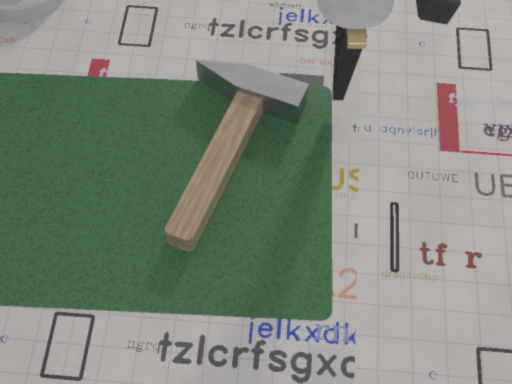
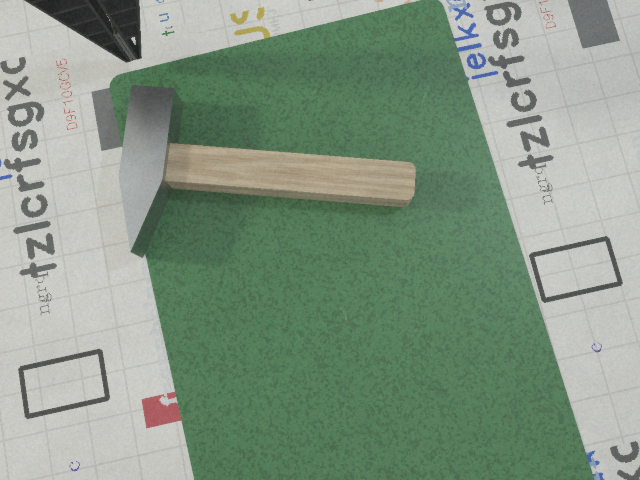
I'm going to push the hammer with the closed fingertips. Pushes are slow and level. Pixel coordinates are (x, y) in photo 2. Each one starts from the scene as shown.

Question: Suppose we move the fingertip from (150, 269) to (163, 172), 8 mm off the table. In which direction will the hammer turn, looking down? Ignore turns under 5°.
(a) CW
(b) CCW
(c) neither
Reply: a

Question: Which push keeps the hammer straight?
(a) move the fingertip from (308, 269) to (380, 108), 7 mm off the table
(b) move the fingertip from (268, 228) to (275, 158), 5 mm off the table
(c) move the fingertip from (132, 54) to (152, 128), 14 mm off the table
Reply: (c)

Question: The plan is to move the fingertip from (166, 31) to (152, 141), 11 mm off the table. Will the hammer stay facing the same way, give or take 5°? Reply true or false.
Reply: false
